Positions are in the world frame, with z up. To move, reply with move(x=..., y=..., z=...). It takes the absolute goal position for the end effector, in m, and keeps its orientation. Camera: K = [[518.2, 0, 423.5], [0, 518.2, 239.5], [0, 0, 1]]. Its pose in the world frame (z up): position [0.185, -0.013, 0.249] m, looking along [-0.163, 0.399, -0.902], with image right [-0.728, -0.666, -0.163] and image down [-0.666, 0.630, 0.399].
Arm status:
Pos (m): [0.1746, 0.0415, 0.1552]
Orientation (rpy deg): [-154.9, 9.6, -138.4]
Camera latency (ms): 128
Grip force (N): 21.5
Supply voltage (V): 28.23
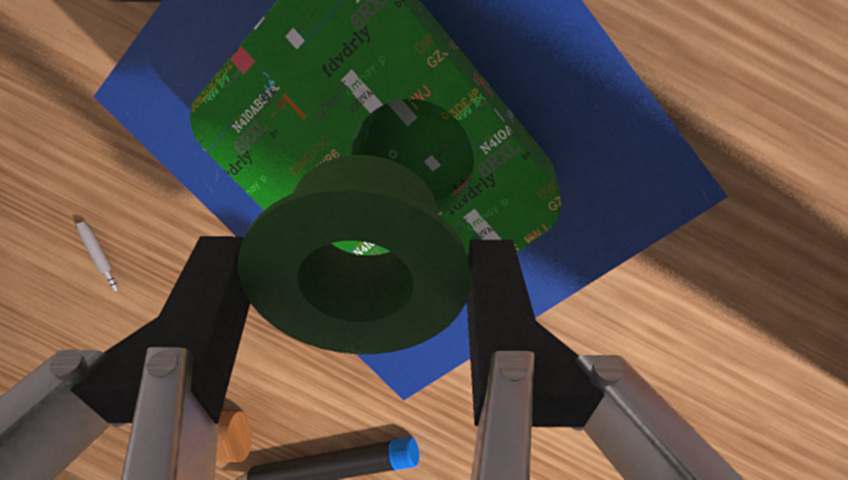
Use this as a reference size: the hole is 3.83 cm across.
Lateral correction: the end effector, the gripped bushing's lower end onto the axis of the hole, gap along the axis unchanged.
move(x=0.1735, y=0.0396, z=0.1552)

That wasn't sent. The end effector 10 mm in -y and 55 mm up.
move(x=0.1746, y=0.0315, z=0.2102)
